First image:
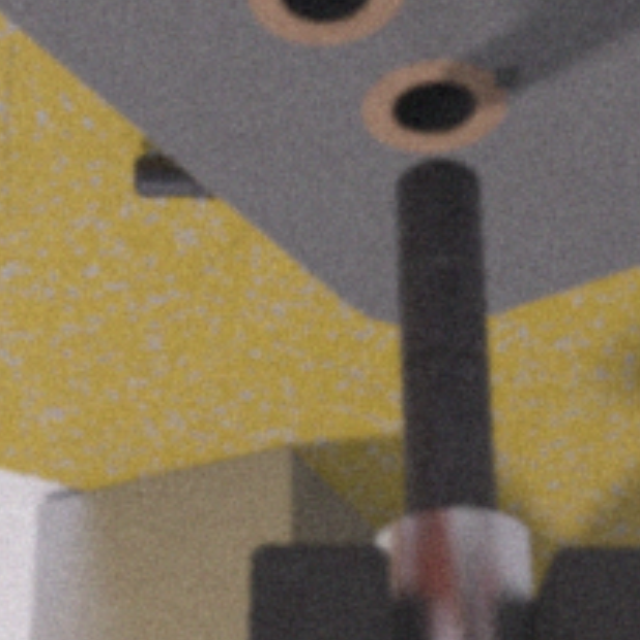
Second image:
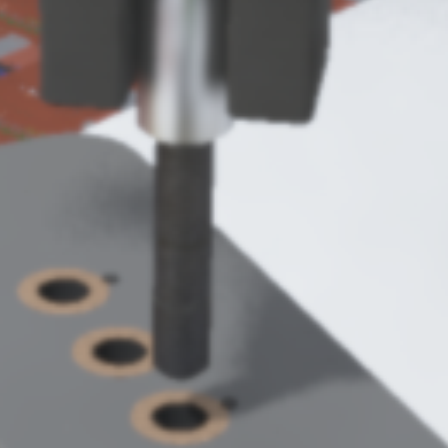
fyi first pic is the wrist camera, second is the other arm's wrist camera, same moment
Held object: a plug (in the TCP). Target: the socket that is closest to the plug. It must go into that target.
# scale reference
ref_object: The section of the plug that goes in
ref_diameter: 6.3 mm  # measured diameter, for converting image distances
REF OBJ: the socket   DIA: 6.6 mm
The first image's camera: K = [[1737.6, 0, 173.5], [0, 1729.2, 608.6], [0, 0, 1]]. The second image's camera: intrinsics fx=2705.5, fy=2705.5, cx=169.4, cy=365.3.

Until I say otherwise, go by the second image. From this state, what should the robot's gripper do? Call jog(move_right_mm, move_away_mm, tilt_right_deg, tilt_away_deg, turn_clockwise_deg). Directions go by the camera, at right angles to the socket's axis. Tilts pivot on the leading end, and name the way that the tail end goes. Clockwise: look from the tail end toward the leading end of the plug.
jog(0.0, 0.0, 0, 0, 0)

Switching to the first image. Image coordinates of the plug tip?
[437, 175]

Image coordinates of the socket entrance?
[434, 107]

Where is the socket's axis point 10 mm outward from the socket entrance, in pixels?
[439, 218]

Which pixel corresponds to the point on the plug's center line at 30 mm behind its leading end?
[452, 540]

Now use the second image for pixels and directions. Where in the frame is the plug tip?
[180, 369]

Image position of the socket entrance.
[179, 417]

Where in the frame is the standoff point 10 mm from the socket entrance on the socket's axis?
[181, 339]

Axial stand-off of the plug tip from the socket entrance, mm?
6.2 mm

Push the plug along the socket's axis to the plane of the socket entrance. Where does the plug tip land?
[179, 417]

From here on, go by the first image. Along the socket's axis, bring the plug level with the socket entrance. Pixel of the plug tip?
[434, 108]
